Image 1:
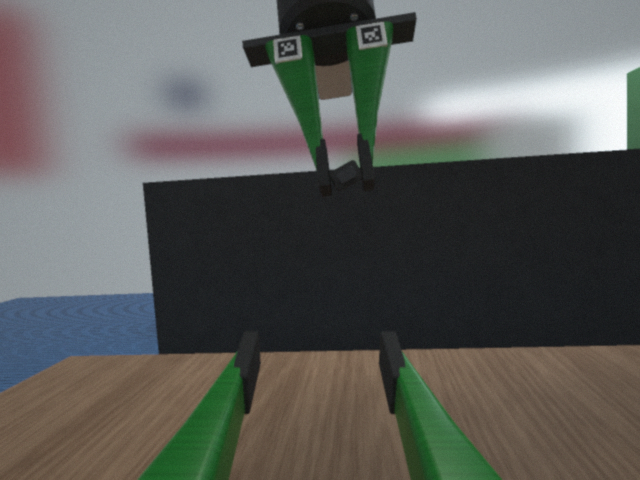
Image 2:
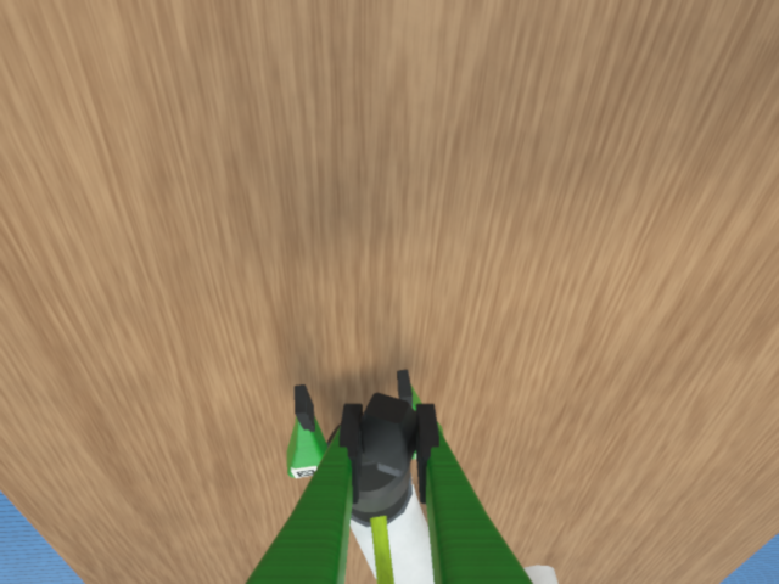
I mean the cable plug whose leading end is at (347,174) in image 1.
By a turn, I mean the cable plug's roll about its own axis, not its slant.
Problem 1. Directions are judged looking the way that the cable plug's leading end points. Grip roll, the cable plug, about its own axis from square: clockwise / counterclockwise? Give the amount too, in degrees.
21 degrees clockwise
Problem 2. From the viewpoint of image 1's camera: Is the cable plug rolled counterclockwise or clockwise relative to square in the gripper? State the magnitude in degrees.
21 degrees counterclockwise
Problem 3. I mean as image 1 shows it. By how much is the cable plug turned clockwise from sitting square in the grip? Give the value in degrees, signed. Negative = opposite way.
-21
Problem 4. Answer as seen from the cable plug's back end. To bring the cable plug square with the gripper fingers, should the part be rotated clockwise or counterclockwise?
Counterclockwise
